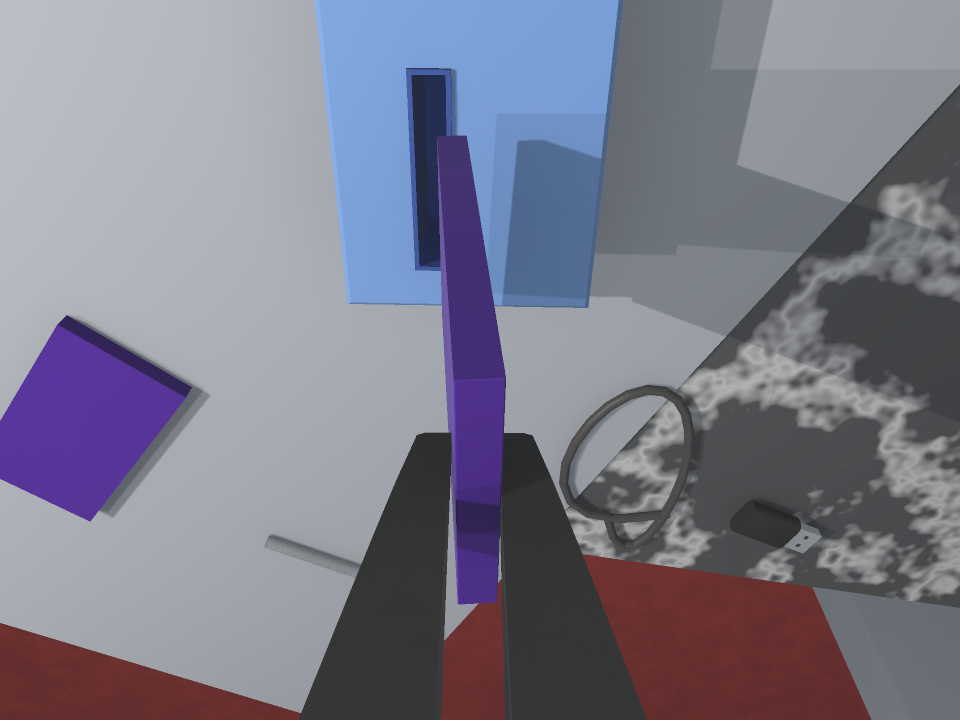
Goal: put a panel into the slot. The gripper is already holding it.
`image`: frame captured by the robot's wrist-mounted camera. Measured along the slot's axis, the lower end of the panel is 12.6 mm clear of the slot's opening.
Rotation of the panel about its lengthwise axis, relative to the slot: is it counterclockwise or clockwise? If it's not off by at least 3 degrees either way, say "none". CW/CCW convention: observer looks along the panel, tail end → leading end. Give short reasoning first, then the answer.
Across its leading end, its midline runs from [439, 233] to [466, 232]
Matched to the slot, that would run from [439, 233] to [466, 232]
So it's rolled about 0°
=> none
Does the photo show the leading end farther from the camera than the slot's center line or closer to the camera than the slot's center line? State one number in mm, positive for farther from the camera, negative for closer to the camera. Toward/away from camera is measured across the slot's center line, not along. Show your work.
Leading end at [453, 232], slot at [431, 178]
Gap along the axis ≈ 12.6 mm
Pushed straight in, it lands at [455, 212]
Its miss has a component of 29.6 px farther from the camera
Scale that way ≈ 3.7 px/mm
Offset = 29.6 / 3.7 = 8.0 mm
=> 8.0
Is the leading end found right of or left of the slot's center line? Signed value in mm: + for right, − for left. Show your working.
Leading end at [453, 232], slot at [431, 178]
Gap along the axis ≈ 12.6 mm
Pushed straight in, it lands at [455, 212]
Its miss has a component of 28.9 px right
Scale that way ≈ 3.91 px/mm
Offset = 28.9 / 3.91 = 7.4 mm
=> 7.4
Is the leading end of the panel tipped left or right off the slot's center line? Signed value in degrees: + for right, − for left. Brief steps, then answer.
Leading end at [453, 232]
50 mm back along its center line: [464, 354]
If it were straight, that would be at [441, 345]
The difference has a component of 24.7 px right
At about 5.29 px/mm, that's 24.7 / 5.29 = 4.7 mm
Its tail end leans asin(4.7 / 50) = 5° that way, so its leading end points left
=> -5
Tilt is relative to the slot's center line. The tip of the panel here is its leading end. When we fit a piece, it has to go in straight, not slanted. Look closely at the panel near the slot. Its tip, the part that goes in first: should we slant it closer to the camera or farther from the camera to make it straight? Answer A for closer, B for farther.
B
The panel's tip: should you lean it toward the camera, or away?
away
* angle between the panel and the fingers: 5 degrees
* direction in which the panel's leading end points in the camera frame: [-0.07, -0.61, 0.79]
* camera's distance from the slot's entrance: 18.6 cm
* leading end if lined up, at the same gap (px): [427, 197]
